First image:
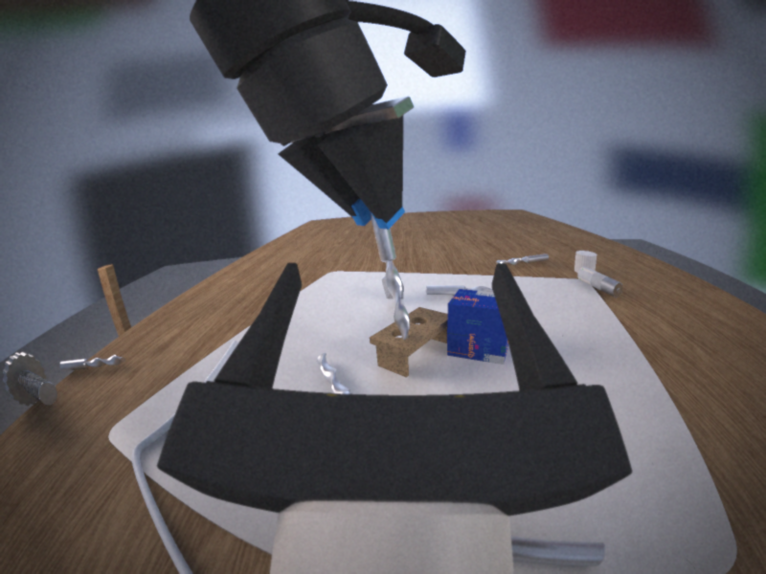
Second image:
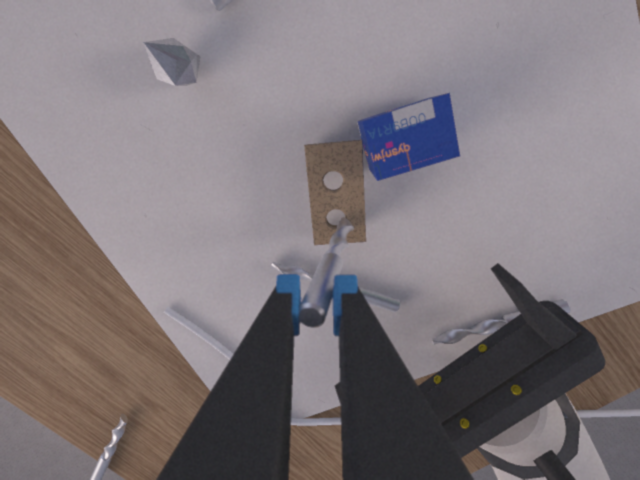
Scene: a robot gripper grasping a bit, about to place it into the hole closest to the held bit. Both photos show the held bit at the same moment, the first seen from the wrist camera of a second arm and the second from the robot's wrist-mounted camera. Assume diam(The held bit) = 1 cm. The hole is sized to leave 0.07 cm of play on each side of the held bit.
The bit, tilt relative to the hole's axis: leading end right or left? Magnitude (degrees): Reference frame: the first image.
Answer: Right, 8 degrees
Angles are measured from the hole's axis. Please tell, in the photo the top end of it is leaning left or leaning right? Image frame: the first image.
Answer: left
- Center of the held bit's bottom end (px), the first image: [405, 336]
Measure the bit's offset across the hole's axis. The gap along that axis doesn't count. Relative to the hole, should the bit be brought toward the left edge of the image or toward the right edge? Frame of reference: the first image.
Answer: It should be brought toward the left edge.
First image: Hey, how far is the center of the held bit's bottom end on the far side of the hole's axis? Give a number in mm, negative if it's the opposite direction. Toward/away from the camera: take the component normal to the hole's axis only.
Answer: -6.5
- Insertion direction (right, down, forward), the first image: [0.07, 0.94, 0.33]
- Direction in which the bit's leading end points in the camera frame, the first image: [0.21, 0.95, 0.24]
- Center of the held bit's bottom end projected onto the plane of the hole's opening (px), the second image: [346, 223]
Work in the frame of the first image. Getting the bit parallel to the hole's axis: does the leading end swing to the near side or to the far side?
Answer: Far side
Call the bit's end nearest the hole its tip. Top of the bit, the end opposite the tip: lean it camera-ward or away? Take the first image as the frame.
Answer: Camera-ward
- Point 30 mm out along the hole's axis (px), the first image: [398, 292]
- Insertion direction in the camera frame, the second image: [0.04, -0.34, 0.94]
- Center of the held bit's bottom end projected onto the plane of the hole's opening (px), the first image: [405, 337]
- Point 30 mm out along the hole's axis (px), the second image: [336, 235]
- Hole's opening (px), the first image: [400, 332]
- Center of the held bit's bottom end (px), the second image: [346, 223]
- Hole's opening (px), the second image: [335, 219]
